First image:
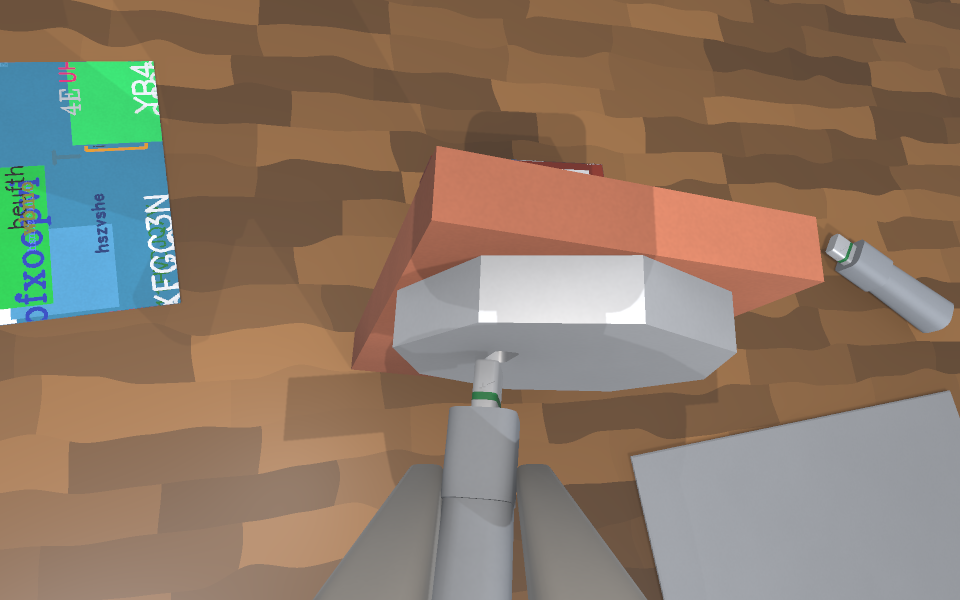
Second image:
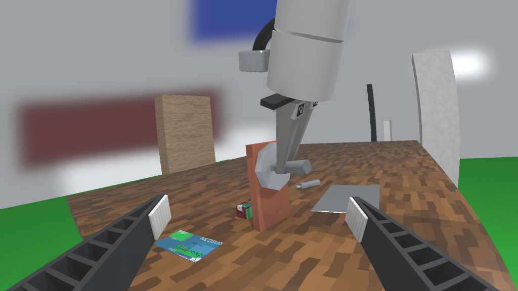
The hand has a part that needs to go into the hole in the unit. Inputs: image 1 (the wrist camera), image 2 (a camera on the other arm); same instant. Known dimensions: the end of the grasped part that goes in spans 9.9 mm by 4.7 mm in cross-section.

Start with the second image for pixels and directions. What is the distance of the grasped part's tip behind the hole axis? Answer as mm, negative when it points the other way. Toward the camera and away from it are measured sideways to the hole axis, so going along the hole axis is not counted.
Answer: -3

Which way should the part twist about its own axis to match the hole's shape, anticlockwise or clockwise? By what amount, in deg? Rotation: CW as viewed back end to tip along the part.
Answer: 24° clockwise

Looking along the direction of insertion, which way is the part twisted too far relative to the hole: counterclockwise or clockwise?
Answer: counterclockwise

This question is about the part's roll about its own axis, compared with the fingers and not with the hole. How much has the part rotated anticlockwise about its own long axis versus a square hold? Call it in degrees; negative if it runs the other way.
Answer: 7

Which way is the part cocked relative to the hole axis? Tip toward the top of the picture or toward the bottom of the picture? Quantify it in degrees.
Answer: 4° down

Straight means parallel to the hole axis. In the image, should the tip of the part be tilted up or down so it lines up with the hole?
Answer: up

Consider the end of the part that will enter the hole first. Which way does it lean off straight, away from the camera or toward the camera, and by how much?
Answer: Away from the camera, 5°

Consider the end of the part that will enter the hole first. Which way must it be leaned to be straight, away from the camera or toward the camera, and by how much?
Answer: Toward the camera, 5°
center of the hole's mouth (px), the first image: (500, 357)
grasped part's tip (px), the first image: (489, 367)
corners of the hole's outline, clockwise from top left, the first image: (481, 360), (496, 350), (521, 353), (504, 363)
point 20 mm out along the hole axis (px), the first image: (497, 461)
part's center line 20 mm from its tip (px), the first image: (481, 472)
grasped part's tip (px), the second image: (271, 167)
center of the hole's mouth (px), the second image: (271, 167)
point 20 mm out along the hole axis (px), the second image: (283, 168)
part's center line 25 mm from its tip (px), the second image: (285, 167)
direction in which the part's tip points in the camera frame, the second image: [-0.66, 0.09, 0.75]
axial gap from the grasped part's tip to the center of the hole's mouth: 2 mm
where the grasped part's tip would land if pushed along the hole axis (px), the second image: (270, 167)
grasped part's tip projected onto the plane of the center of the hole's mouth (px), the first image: (489, 354)
